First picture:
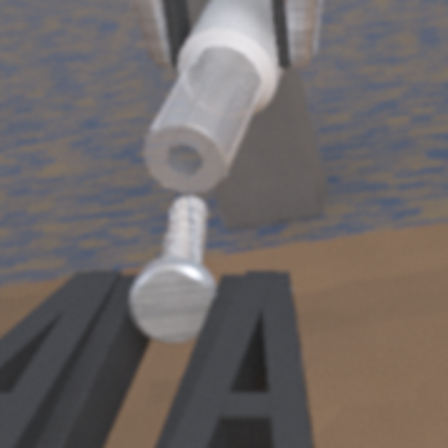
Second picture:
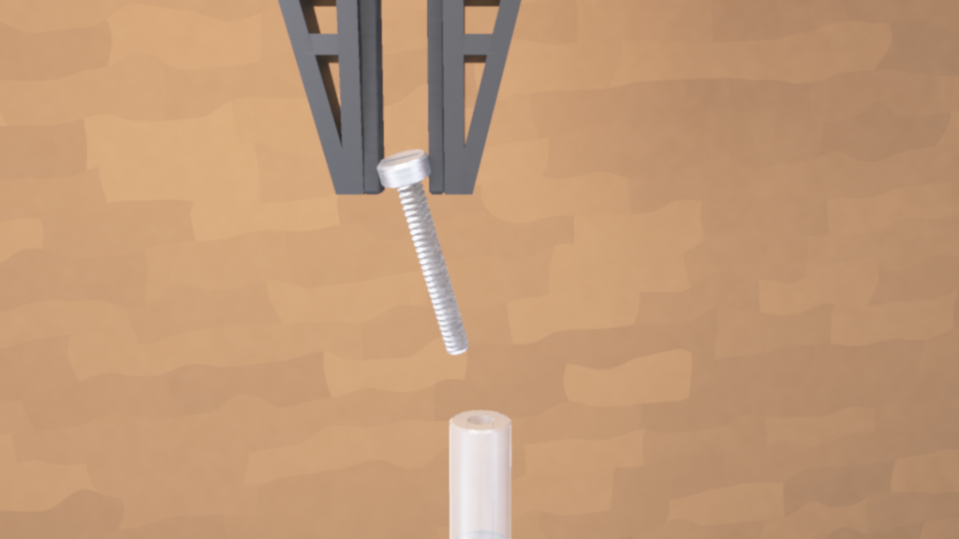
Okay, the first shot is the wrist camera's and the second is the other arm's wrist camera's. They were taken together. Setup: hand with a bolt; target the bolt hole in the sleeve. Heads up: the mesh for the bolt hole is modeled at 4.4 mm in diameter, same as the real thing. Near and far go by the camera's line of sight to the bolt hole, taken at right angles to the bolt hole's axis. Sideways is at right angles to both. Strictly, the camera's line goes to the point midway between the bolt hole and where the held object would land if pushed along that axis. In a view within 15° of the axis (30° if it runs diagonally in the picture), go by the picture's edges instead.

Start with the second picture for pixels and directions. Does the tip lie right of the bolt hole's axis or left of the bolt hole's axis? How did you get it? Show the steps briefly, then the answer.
Tip at (458, 348), bolt hole at (480, 419)
Gap along the axis ≈ 12.1 mm
Pushed straight in, it lands at (458, 420)
Its miss has a component of 21.8 px left
Scale that way ≈ 6.08 px/mm
Offset = 21.8 / 6.08 = 3.6 mm
Final answer: Left
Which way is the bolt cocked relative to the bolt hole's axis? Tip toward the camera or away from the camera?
Away
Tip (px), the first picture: (189, 212)
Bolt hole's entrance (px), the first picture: (184, 160)
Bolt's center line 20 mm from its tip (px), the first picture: (180, 264)
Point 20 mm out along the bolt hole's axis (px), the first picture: (139, 251)
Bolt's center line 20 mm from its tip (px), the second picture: (425, 238)
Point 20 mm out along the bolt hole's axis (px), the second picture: (480, 300)
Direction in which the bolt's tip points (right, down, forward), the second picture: [0.24, 0.88, 0.41]
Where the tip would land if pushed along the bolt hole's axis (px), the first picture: (213, 159)
